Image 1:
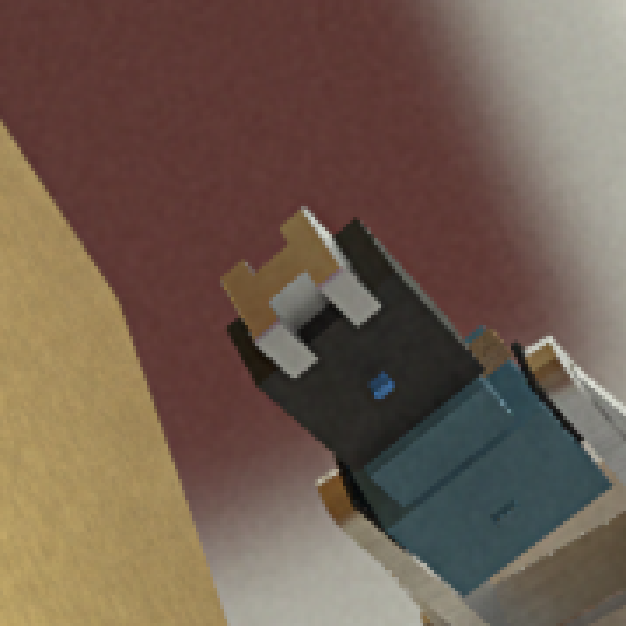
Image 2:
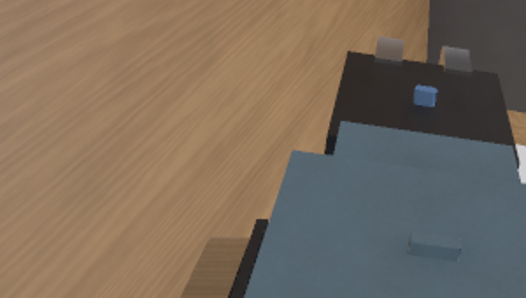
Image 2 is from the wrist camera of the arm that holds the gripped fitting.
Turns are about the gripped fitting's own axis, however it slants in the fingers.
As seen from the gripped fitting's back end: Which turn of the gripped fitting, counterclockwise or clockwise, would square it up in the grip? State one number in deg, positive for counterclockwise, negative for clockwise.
+9
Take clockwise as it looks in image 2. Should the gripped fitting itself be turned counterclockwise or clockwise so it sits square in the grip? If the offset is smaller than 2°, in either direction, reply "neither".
counterclockwise
